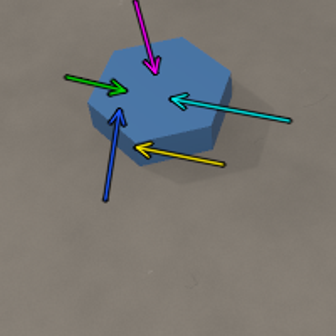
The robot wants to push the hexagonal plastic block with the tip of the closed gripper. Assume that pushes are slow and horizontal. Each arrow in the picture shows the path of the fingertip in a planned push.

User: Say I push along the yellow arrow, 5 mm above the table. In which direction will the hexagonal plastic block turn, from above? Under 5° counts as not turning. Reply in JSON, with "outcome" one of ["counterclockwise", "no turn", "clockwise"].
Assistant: {"outcome": "clockwise"}
